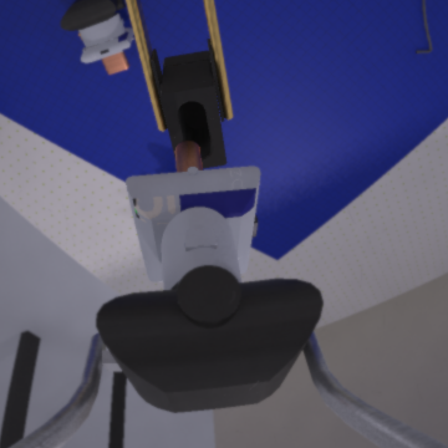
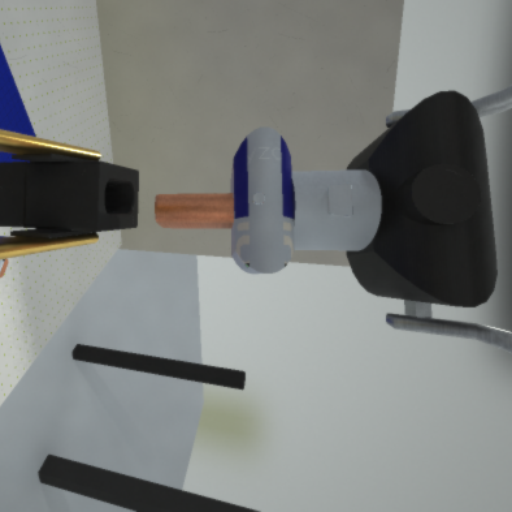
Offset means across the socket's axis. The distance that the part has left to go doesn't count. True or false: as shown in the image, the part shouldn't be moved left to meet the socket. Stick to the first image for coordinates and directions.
True

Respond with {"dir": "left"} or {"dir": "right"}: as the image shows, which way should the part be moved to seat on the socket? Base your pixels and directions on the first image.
{"dir": "right"}

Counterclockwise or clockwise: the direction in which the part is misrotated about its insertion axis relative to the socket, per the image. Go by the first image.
clockwise

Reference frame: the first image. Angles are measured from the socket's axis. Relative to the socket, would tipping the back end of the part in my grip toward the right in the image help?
No

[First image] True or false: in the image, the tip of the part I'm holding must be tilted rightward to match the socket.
True

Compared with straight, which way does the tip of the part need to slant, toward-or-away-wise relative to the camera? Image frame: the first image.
Away from the camera

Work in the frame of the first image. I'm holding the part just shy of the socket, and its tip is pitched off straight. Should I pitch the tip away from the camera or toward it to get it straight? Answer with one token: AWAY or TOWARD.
AWAY

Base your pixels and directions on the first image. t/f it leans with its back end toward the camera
false

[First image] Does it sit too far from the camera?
Yes.
